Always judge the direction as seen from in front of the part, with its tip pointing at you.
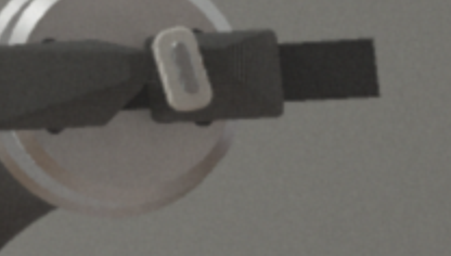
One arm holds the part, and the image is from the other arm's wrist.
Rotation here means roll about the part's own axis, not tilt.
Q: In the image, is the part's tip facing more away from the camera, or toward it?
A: Toward

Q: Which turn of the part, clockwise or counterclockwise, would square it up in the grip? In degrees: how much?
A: Clockwise, 11 degrees
